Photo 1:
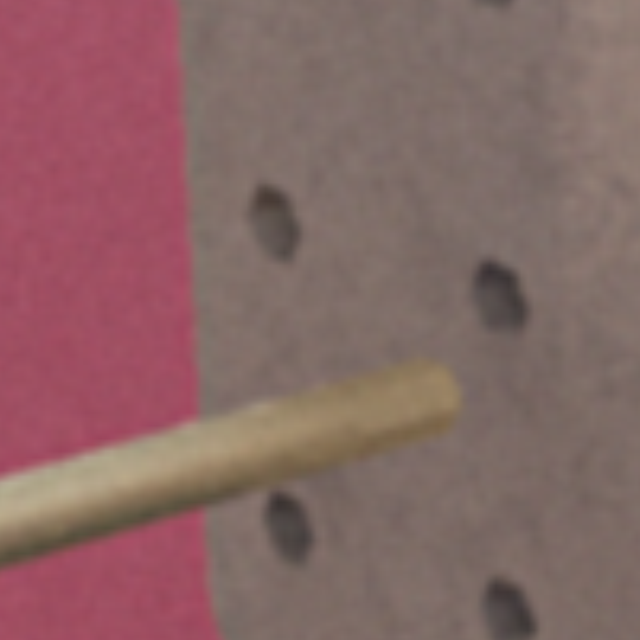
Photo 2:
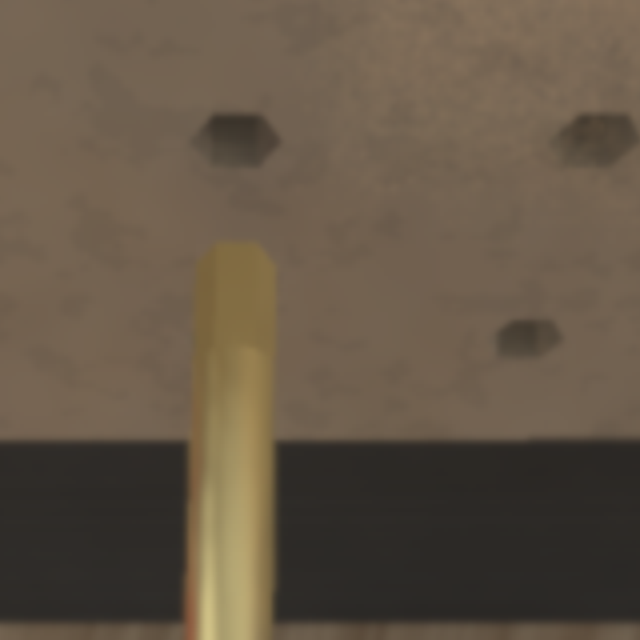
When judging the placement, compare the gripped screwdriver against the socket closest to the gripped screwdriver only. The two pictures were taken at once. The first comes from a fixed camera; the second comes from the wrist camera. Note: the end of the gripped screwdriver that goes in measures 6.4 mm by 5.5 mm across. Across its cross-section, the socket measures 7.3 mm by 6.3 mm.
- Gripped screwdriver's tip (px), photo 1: (440, 393)
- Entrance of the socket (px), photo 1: (499, 301)
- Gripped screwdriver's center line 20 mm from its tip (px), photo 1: (238, 454)
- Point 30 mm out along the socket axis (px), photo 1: (202, 393)
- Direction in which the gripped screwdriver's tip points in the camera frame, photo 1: [0.72, -0.29, 0.63]
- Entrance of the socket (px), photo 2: (236, 141)
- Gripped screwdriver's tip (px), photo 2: (235, 260)
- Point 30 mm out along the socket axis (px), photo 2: (242, 486)
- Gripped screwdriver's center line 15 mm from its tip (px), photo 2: (232, 425)
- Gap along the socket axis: 6 mm
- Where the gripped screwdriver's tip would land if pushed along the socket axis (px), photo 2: (234, 192)
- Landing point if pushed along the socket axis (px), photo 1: (502, 374)
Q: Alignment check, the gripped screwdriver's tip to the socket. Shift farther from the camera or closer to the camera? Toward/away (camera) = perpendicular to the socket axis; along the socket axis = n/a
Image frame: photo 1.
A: Closer
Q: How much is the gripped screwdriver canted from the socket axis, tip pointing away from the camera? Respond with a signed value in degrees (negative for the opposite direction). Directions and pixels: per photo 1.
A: -1
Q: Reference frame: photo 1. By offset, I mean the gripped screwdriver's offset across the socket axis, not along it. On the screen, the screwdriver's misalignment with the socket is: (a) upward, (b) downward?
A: (b) downward
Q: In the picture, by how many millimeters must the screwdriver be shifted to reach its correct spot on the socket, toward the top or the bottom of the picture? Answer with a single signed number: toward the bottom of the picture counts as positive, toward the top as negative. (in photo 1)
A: -6 mm
